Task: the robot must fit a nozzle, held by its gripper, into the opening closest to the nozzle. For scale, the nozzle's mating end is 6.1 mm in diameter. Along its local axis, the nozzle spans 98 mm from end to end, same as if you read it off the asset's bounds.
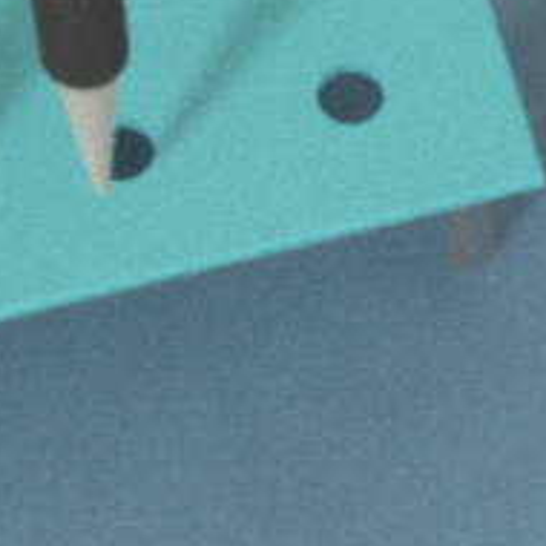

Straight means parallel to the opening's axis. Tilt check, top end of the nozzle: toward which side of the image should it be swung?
Left
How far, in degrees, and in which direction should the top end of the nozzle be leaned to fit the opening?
2° to the left
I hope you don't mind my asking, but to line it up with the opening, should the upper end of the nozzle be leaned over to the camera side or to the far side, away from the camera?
Camera side
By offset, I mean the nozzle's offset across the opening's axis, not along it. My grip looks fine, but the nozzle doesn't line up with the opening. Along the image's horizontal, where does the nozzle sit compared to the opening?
To the left of it.
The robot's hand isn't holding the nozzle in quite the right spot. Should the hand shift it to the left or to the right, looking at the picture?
It should shift it to the right.
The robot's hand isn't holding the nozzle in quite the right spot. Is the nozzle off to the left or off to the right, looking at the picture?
It's off to the left.
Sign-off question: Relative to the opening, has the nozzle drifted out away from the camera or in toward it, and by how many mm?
In toward the camera, 6.9 mm
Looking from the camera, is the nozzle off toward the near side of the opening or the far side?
Near side
